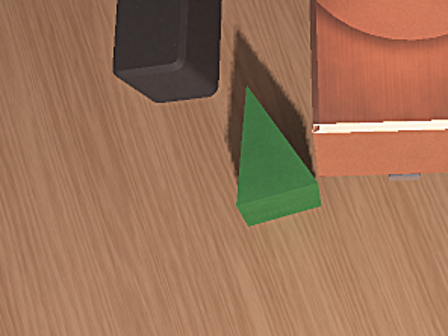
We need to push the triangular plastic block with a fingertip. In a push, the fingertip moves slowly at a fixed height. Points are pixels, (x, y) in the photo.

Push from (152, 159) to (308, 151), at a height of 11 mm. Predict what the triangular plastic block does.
It slides, and turns clockwise by about 45° (seen from above).
